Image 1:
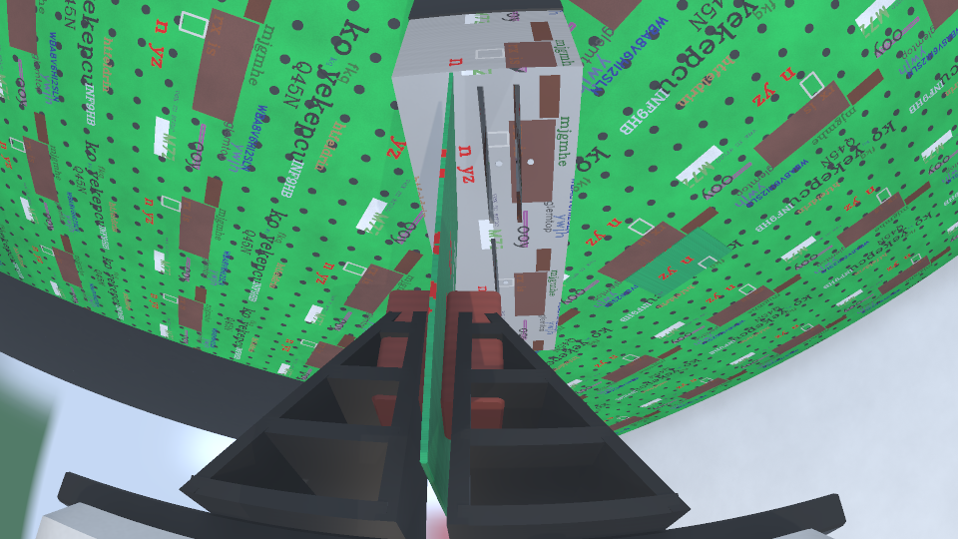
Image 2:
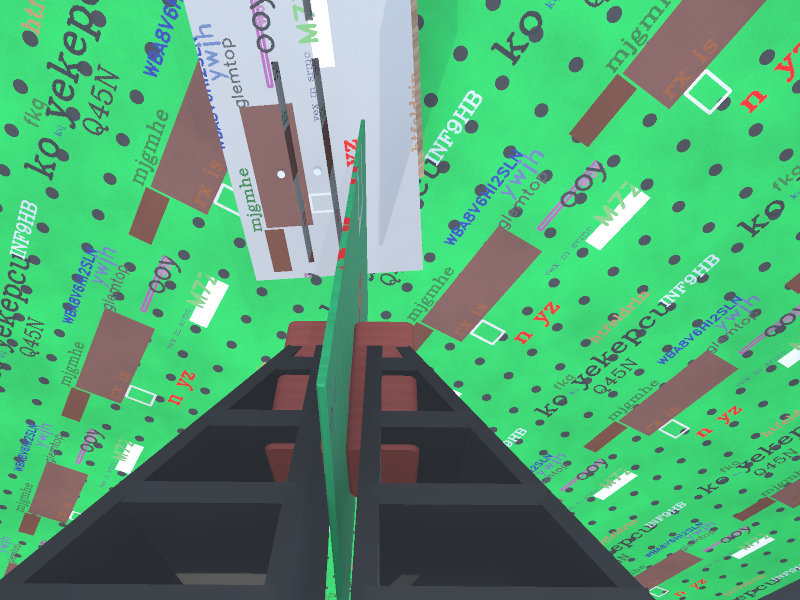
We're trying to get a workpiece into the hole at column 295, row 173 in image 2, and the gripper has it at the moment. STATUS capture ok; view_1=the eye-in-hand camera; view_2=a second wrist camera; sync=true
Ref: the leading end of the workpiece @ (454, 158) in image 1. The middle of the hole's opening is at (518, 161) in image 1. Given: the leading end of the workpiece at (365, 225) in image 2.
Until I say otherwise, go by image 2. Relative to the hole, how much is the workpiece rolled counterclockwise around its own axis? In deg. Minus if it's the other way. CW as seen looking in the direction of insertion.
-5
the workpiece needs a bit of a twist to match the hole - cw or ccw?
ccw
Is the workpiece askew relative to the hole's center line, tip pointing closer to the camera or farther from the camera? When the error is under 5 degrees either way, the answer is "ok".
ok
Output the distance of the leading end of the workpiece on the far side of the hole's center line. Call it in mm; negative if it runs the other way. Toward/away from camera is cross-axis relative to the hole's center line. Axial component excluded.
+4.6
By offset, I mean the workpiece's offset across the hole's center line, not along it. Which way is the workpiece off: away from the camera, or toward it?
away
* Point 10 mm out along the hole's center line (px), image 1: (520, 184)
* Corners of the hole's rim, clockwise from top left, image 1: (513, 86), (519, 86), (522, 221), (517, 221)
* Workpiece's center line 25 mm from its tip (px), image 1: (450, 227)
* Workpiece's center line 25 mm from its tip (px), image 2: (360, 277)
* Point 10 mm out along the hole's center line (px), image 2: (289, 188)
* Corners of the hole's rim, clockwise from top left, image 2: (271, 64), (278, 64), (314, 260), (308, 260)
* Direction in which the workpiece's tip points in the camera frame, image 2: [0.00, -0.57, 0.82]
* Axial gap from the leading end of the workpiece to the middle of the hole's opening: 10.6 mm
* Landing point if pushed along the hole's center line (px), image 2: (366, 207)
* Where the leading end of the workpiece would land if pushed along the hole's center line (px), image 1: (455, 135)
